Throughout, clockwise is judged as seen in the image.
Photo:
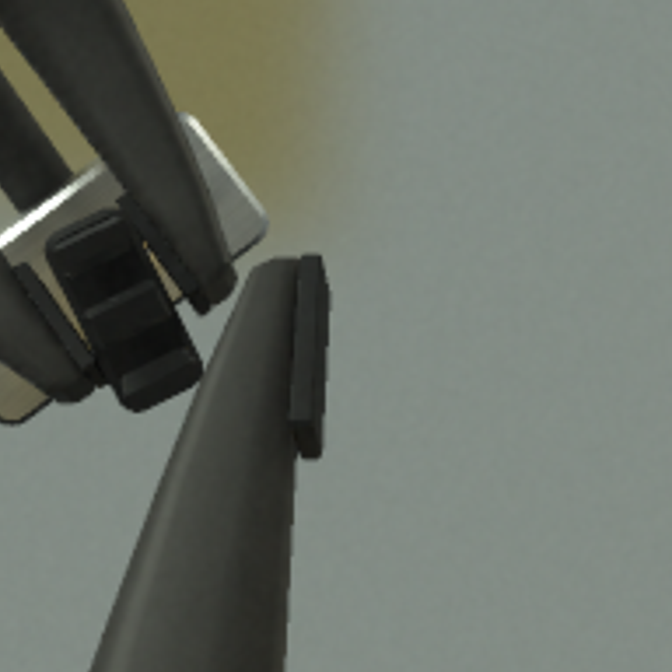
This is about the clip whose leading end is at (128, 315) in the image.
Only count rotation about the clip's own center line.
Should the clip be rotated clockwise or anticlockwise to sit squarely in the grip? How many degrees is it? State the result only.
Anticlockwise, 9 degrees
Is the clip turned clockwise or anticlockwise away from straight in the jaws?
Clockwise
